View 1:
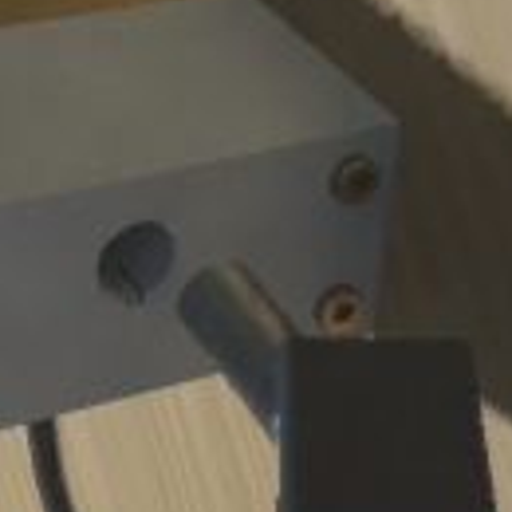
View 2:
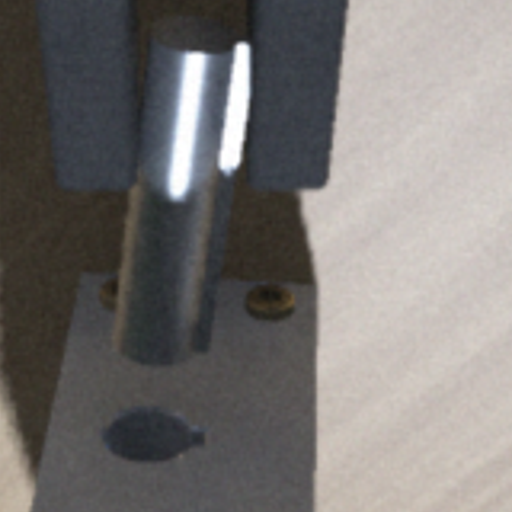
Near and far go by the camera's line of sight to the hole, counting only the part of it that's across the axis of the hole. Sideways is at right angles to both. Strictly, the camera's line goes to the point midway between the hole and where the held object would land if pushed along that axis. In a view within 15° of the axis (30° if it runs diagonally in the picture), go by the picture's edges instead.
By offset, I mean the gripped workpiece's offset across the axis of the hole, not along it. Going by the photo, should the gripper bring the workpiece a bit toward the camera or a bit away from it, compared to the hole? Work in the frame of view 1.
A bit toward the camera, 2.8 mm.
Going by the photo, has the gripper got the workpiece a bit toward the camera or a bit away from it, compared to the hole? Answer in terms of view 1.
A bit away from the camera, 2.8 mm.
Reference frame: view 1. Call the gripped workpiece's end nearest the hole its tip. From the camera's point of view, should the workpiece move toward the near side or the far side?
Toward the near side.
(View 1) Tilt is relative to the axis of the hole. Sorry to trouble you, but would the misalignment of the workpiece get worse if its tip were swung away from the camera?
No
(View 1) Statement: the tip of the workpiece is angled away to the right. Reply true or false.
true
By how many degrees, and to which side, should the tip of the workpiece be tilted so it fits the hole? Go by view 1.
3° to the left
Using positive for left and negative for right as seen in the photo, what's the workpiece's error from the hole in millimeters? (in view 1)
-3.7 mm
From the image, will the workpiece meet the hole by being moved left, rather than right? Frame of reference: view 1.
Yes
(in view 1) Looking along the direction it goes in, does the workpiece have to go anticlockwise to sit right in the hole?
No
